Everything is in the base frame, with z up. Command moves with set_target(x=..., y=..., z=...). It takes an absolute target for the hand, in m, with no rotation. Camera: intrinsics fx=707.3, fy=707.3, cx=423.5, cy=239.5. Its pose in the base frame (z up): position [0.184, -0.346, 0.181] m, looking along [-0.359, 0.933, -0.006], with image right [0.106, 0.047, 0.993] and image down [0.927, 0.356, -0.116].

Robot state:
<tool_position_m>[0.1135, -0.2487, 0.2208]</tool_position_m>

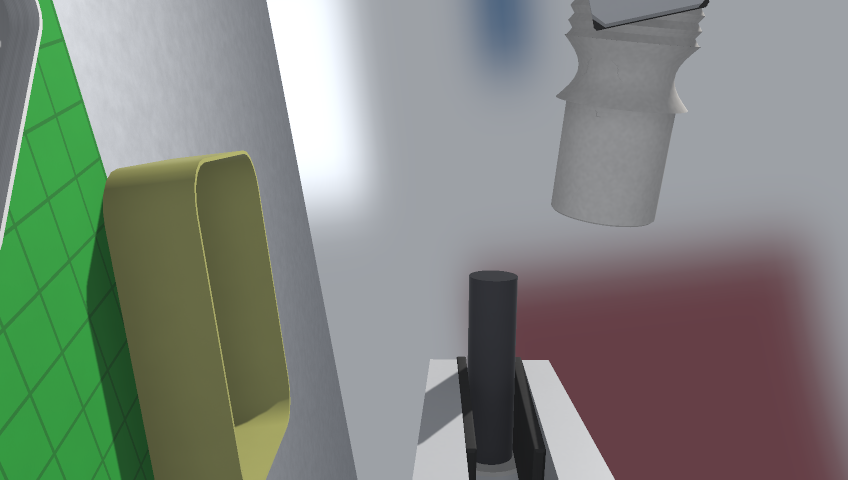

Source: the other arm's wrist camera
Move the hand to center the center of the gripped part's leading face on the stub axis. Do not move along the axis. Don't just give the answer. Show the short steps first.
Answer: Now at [0.1135, -0.2487, 0.2208]
Move by [-0.0055, 0.0047, -0.0183]
x: 0.1135 - 0.0055 = 0.1080
y: -0.2487 + 0.0047 = -0.2440
z: 0.2208 - 0.0183 = 0.2025
So: set_target(x=0.1080, y=-0.2440, z=0.2025)
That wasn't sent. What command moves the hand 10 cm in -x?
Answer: set_target(x=0.0135, y=-0.2487, z=0.2208)
